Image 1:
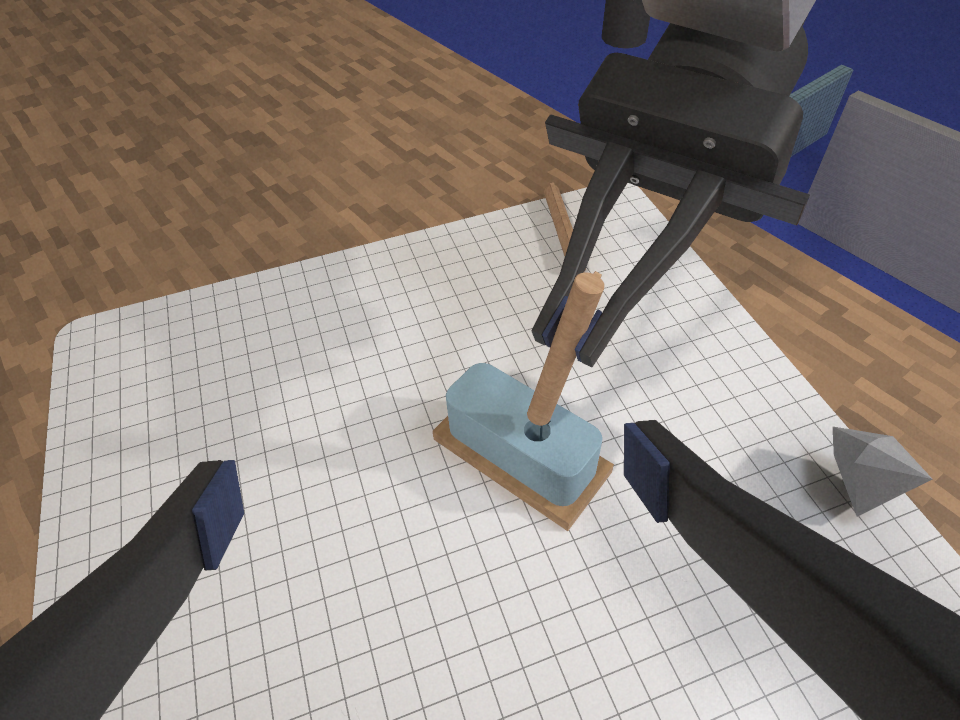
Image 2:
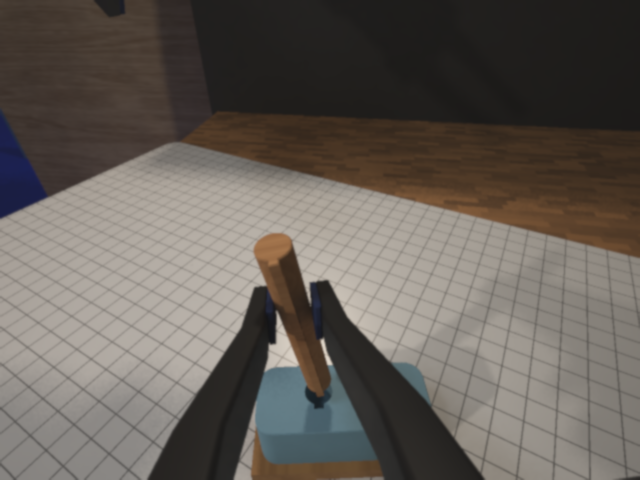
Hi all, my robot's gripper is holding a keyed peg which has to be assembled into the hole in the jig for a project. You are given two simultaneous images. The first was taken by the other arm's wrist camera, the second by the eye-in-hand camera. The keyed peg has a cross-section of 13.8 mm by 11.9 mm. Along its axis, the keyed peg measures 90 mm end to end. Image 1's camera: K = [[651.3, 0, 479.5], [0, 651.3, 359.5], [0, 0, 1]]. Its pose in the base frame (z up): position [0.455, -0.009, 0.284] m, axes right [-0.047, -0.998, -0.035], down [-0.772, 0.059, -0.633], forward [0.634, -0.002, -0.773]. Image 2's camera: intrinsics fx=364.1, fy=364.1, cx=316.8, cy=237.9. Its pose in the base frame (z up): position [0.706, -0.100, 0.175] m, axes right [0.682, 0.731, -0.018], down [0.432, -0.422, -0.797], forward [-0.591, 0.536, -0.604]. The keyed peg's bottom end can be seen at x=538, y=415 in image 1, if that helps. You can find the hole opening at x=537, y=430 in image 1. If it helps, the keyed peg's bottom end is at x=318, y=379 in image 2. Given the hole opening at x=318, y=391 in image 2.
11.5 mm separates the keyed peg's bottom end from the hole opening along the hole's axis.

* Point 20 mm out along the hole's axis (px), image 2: x=317, y=367

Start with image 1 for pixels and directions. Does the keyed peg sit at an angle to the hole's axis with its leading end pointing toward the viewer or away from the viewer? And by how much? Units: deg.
Toward, 1.5°
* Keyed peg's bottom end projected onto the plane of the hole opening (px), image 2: x=319, y=393

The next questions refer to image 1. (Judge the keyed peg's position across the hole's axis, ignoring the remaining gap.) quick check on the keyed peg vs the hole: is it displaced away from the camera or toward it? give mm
away from the camera, 1.0 mm

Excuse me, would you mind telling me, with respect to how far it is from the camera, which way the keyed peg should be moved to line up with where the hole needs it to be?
Nearer the camera
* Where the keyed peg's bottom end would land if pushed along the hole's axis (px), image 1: x=537, y=428
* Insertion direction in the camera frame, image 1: [0.04, 0.63, 0.77]
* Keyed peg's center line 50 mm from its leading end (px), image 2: x=298, y=321
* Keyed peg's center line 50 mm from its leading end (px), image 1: x=563, y=350

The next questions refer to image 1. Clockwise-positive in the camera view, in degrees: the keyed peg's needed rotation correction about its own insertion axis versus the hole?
4.8°
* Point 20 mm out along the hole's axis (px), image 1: x=538, y=407

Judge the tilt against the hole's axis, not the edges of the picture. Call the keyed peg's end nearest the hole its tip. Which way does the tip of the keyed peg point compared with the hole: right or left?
Left

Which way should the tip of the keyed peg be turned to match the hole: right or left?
Right
